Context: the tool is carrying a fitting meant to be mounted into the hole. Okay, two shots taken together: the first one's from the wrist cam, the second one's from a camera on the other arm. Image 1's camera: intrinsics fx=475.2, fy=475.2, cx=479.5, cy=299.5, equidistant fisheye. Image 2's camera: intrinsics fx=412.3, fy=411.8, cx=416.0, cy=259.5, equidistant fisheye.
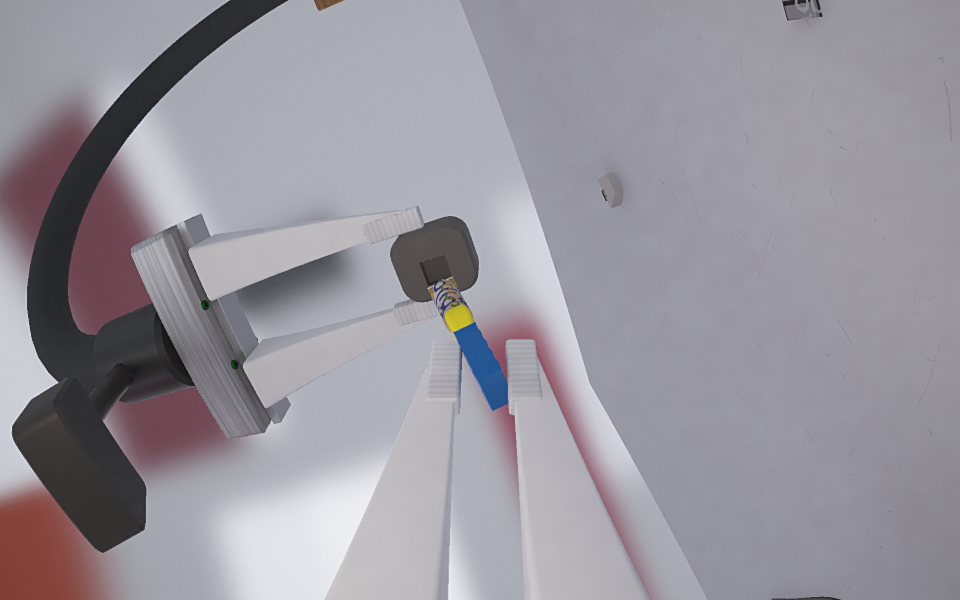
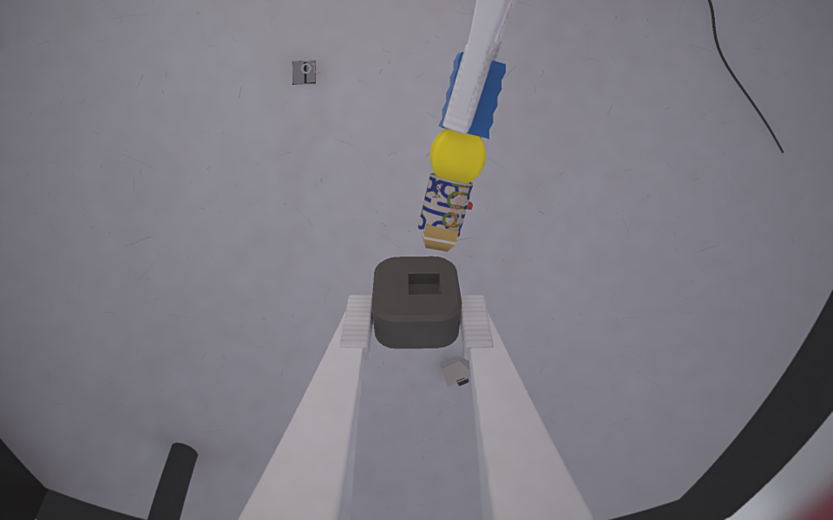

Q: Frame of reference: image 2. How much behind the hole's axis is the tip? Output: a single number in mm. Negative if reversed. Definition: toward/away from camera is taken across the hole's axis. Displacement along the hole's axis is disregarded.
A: 3
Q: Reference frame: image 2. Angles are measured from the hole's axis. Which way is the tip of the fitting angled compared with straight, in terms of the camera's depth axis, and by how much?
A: Toward the camera, 17.0°
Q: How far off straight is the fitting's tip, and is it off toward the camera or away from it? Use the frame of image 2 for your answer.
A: 17.0°, toward the camera
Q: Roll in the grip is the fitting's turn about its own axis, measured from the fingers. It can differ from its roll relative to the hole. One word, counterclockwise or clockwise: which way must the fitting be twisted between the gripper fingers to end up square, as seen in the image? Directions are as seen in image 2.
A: clockwise
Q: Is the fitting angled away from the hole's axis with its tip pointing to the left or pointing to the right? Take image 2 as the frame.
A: left
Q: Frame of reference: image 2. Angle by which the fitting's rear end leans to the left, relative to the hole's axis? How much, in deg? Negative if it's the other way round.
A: -11.7
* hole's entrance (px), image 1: [436, 271]
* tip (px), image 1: [442, 288]
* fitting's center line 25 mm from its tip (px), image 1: [459, 320]
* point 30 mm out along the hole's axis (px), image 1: [427, 297]
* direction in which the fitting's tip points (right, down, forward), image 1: [-0.31, -0.48, 0.82]
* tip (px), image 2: [435, 245]
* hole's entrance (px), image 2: [424, 283]
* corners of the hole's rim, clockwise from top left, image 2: [408, 273], [439, 272], [441, 293], [408, 294]
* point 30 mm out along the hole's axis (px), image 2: [425, 213]
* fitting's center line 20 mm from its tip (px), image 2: [448, 191]
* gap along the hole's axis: 15 mm
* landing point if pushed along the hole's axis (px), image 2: [433, 277]
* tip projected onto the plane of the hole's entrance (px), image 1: [445, 276]
